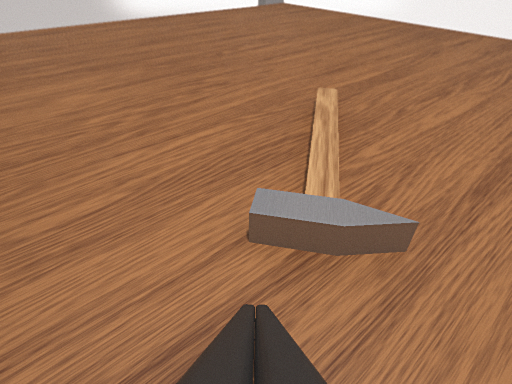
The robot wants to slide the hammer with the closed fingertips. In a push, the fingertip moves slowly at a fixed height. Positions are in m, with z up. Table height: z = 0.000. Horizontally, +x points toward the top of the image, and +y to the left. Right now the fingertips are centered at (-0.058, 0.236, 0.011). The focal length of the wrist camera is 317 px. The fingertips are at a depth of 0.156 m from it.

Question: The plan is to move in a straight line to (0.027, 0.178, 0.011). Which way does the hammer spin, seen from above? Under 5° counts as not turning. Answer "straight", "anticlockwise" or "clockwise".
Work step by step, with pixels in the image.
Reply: The push goes from (255, 314) to (336, 204).
In the image, it goes mostly up.
The center of mass is at (316, 208).
The push's line passes right of the center of mass.
Pushing up, right of the center of mass, turns it counterclockwise.
Answer: anticlockwise

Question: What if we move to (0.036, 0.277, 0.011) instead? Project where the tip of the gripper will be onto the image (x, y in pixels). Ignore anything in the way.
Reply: (198, 194)

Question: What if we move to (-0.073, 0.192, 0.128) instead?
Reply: (451, 97)

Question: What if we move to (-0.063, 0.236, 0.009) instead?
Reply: (255, 325)

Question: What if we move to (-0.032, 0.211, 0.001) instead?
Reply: (297, 282)

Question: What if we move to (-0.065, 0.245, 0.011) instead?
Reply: (236, 326)
